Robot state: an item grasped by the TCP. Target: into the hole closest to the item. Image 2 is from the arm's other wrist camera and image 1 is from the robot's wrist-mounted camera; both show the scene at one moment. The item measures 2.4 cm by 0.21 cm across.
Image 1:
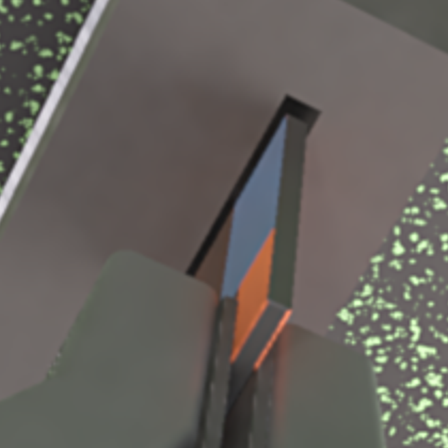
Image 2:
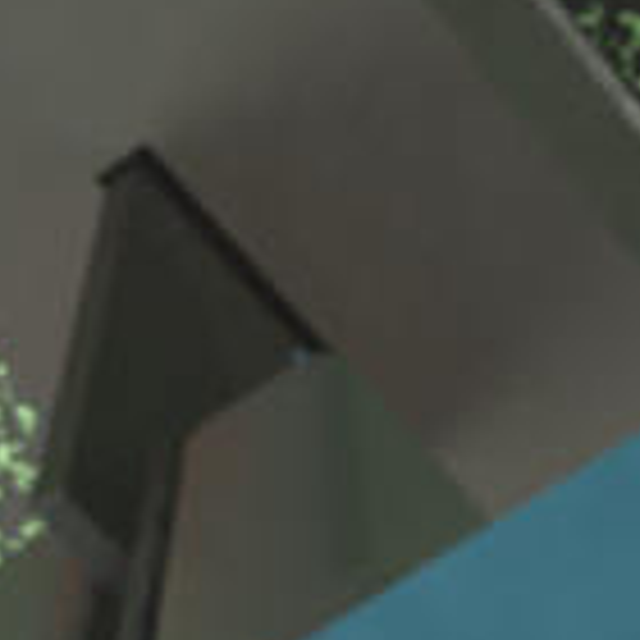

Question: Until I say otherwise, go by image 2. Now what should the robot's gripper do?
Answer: It's lined up and straight, so push it straight in.
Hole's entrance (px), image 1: (241, 211)
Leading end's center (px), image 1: (238, 221)
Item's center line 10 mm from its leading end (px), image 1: (230, 276)
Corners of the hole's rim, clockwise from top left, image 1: (286, 93), (322, 111), (200, 321), (166, 306)
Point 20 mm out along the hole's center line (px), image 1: (225, 327)
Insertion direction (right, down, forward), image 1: [-0.01, -0.52, 0.85]
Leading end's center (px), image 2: (265, 334)
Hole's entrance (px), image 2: (270, 328)
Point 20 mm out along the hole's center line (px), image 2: (244, 527)
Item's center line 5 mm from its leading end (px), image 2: (259, 380)
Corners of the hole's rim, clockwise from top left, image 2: (92, 178), (145, 141), (439, 470), (387, 503)
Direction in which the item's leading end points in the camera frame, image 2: [-0.02, -0.52, 0.85]
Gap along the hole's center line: 1.2 mm
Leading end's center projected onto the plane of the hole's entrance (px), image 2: (267, 323)
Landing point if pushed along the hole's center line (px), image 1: (239, 214)
